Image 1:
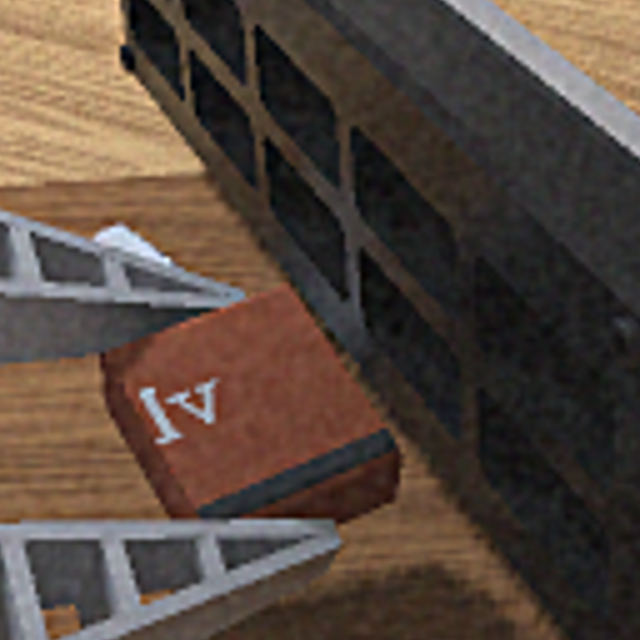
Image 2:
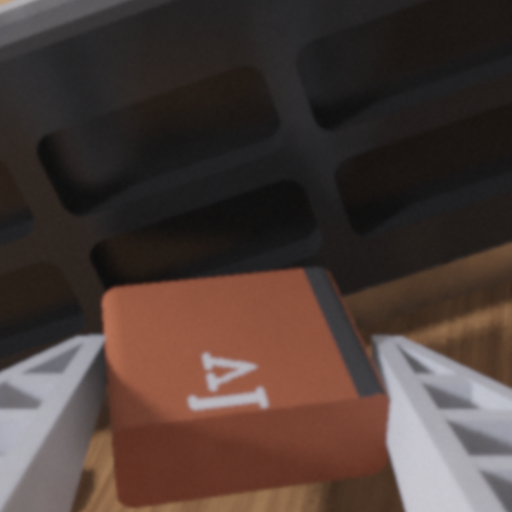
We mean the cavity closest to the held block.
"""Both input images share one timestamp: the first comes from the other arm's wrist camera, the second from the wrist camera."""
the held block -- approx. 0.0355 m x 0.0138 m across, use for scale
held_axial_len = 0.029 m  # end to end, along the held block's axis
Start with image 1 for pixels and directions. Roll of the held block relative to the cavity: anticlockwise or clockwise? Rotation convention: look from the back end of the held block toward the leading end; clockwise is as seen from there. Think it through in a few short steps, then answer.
Across its leading end, its midline runs from x=283, y=306 to x=400, y=480
Matched to the cavity, that would run from x=285, y=335 to x=400, y=451
So it's rolled about 19° clockwise
Final answer: Clockwise
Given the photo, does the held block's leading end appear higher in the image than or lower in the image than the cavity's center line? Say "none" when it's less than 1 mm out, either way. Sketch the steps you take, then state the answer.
Leading end at x=339, y=390, cavity at x=407, y=341
Gap along the axis ≈ 11.1 mm
Pushed straight in, it lands at x=409, y=370
Its miss has a component of 28.9 px toward the bottom of the picture
Scale that way ≈ 6.78 px/mm
Offset = 28.9 / 6.78 = 4.3 mm
Final answer: Lower
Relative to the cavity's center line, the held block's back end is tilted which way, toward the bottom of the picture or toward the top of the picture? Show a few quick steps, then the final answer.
Leading end at x=339, y=390
20 mm back along its center line: x=215, y=441
If it were straight, that would be at x=209, y=427
The difference has a component of 14.7 px toward the bottom of the picture
At about 7.08 px/mm, that's 14.7 / 7.08 = 2.1 mm
Its back end leans asin(2.1 / 20) = 6° that way, so its leading end points toward the top of the picture
Final answer: Down
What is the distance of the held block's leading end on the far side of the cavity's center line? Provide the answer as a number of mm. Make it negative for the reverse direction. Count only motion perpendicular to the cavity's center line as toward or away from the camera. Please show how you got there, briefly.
Image 1: leading end at x=339, y=390, cavity at x=407, y=341
Image 2: leading end at x=219, y=313, cavity at x=206, y=249
Let g be the gap along the axis, d the offset away from image 1's camera, and s the offset downward in image 1
s ≈ 4.3 mm
In image 1 it looks 11.5 mm out along the axis: 0.95 g + 0.32 d = 11.5
In image 2 it looks 1.6 mm across the axis (right is positive): -0.6 d + 0.8 s = 1.6
Solving: g = 11.1 mm, d = 3.1 mm
Final answer: 3.1
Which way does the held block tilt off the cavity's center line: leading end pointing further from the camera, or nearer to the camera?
Further
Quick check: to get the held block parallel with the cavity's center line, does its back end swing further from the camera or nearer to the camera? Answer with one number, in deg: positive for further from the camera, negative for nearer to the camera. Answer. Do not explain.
3
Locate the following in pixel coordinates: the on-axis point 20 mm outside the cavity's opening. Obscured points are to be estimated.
x=280, y=376
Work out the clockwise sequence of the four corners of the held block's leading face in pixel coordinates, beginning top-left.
x=284, y=276, x=404, y=451, x=396, y=507, x=282, y=335
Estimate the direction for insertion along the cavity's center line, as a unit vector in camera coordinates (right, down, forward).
[0.89, -0.25, 0.38]
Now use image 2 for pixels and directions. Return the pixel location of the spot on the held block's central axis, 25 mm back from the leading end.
x=249, y=427
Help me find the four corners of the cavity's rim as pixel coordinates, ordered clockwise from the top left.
x=82, y=246, x=299, y=173, x=327, y=251, x=119, y=319
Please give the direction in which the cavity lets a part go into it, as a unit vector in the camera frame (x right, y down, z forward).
[-0.06, -0.43, 0.90]
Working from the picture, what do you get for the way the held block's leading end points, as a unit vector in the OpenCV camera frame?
[-0.18, -0.44, 0.88]
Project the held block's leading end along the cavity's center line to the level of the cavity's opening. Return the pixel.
x=217, y=274
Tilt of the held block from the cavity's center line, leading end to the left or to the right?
Left
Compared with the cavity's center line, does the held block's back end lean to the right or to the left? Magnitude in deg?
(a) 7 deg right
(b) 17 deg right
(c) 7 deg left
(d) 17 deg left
a
